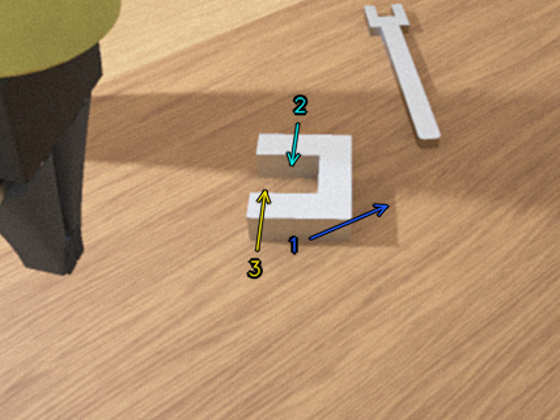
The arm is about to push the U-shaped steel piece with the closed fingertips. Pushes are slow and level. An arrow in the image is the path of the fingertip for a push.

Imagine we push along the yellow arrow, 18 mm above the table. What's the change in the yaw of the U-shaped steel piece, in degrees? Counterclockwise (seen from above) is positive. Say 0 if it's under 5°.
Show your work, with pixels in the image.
The push goes from (257, 250) to (265, 191).
In the image, it goes mostly up.
The center of mass is at (309, 185). Projected to the push's height, it's at (309, 179).
The push's line passes left of the center of mass.
Pushing up, left of the center of mass, turns it clockwise.
Answer: -23
